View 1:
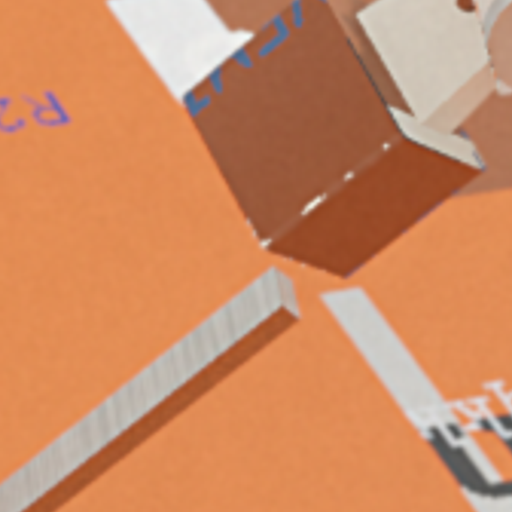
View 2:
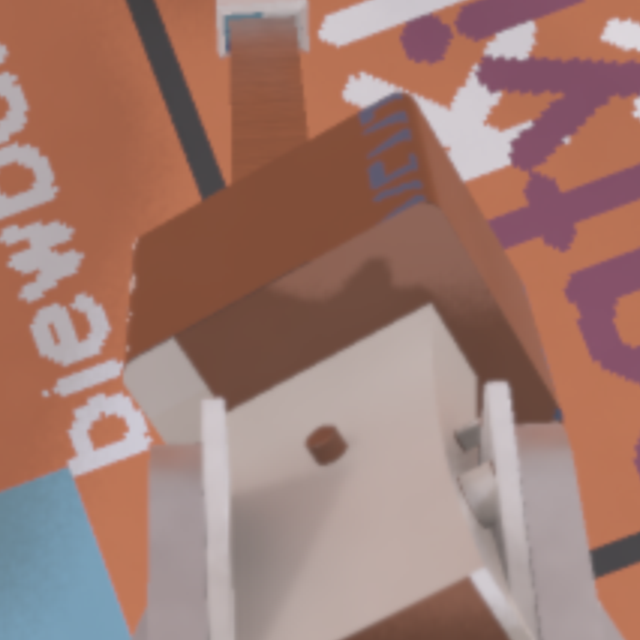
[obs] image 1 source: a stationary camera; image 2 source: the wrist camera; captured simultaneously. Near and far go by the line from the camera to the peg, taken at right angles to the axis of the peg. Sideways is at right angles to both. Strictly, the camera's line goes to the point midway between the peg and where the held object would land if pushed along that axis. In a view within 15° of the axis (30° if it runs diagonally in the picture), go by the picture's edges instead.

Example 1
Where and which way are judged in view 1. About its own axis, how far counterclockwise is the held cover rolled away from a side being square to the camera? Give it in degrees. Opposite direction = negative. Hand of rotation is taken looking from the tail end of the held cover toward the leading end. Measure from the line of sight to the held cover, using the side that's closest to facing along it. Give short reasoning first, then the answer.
Across its leading end, its midline runs from (220, 112) to (306, 268)
Square to the camera, that would run from (199, 111) to (326, 267)
So it's rolled about 29° clockwise
=> -29
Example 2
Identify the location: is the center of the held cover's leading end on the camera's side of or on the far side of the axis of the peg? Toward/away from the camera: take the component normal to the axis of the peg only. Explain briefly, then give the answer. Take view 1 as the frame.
View 1: leading end at (262, 189), peg at (287, 292)
View 2: leading end at (329, 268), peg at (283, 365)
Let g be the gap along the axis, d the offset away from view 1's camera, and s the offset downward in view 1
s ≈ -8.4 mm
In view 1 it looks 3.9 mm out along the axis: 0.94 g + 0.33 d = 3.9
In view 2 it looks 2.8 mm across the axis (right is positive): 0.83 d - 0.56 s = 2.8
Solving: g = 5.0 mm, d = -2.3 mm
=> Camera's side
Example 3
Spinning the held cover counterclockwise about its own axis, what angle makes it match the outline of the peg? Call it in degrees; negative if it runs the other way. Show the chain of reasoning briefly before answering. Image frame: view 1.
Across its leading end, its midline runs from (220, 112) to (306, 268)
Matched to the peg, that would run from (249, 130) to (276, 250)
So it's rolled about 28° counterclockwise
=> -28
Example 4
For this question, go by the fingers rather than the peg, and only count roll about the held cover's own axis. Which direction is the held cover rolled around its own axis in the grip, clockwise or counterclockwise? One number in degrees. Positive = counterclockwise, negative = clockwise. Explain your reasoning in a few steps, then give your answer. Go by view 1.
Across its leading end, its midline runs from (220, 112) to (306, 268)
Square in the fingers, that would run from (249, 130) to (276, 250)
So it's rolled about 28° counterclockwise
=> 28
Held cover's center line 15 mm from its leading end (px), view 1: (396, 79)
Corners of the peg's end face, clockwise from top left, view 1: (273, 266), (291, 280), (300, 319), (282, 304)
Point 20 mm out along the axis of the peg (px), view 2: (294, 542)
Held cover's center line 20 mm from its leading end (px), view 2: (349, 443)
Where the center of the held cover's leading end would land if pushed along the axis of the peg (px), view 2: (325, 233)
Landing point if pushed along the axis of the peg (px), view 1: (220, 223)
